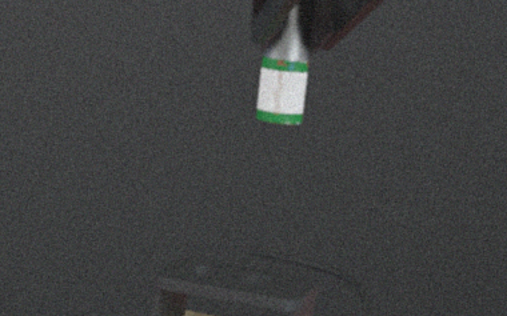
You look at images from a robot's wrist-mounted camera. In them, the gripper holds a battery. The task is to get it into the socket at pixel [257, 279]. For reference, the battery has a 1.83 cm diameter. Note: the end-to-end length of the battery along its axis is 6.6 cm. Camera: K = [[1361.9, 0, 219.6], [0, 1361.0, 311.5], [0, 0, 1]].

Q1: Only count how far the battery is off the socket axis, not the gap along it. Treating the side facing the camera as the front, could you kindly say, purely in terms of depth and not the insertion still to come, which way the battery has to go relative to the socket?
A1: Toward the back
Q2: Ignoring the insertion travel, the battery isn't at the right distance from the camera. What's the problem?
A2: It's too close to the camera.
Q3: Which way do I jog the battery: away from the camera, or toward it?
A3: away
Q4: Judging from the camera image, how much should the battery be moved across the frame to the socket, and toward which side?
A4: 1.4 mm toward the left
